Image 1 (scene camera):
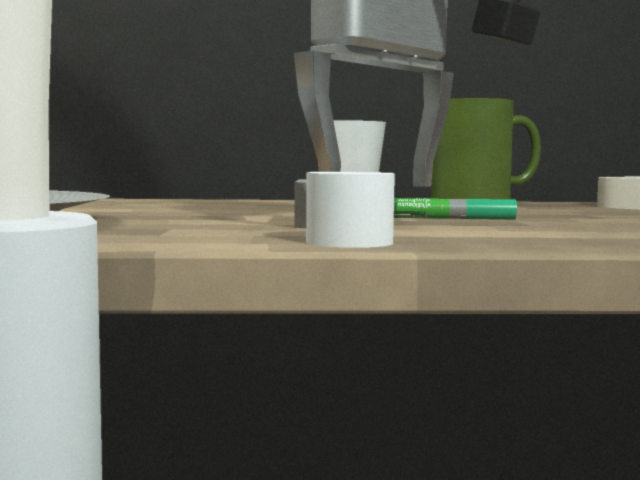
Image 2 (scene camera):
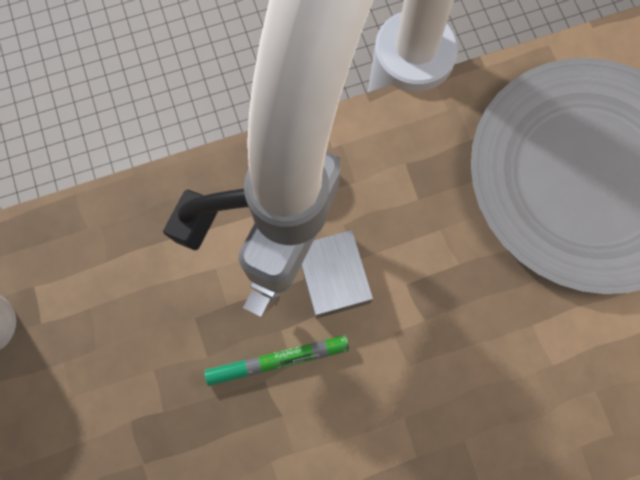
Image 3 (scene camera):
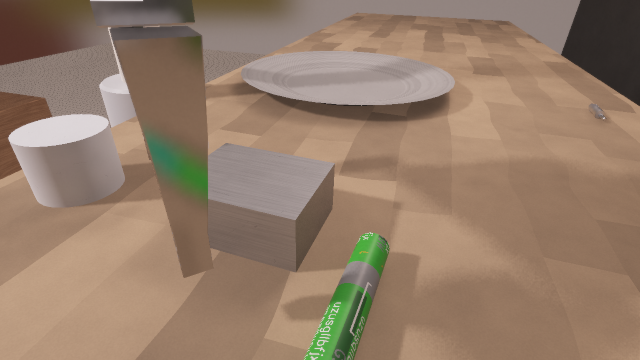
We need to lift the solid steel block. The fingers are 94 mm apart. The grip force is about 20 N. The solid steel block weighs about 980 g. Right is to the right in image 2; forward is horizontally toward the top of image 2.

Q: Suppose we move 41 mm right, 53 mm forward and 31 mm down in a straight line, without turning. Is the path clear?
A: No
